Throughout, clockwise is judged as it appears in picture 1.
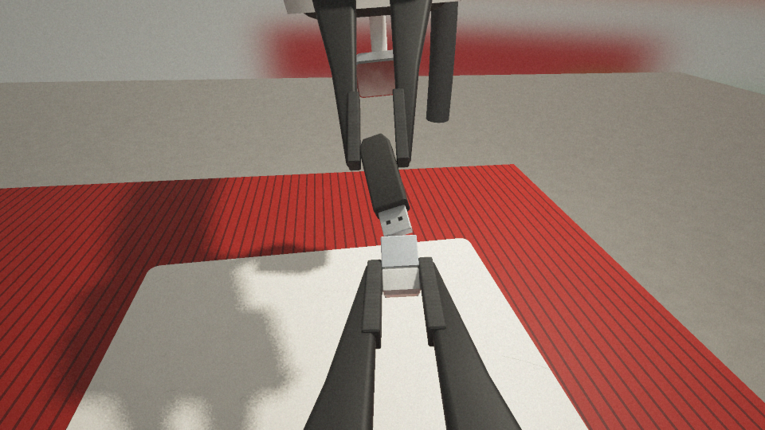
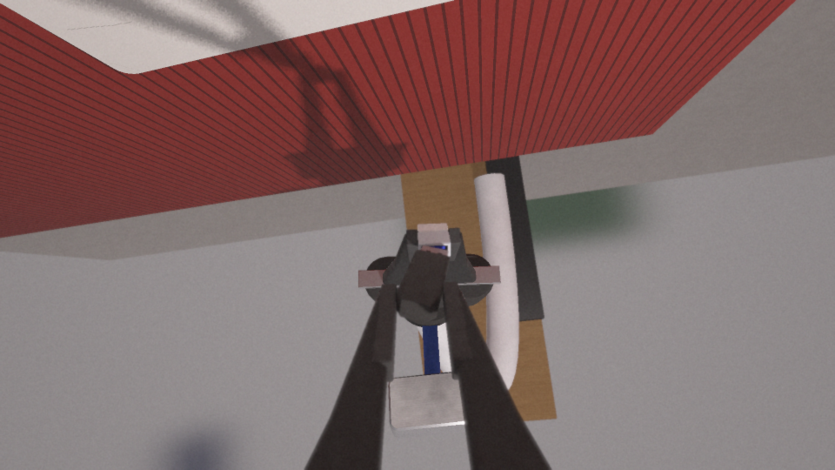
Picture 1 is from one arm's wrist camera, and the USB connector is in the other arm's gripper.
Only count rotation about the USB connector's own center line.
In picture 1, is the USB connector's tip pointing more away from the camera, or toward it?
Toward
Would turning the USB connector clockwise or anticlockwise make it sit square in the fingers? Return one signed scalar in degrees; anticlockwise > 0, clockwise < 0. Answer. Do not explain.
-11
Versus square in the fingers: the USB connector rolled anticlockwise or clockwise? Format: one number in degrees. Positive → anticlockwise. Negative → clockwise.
11
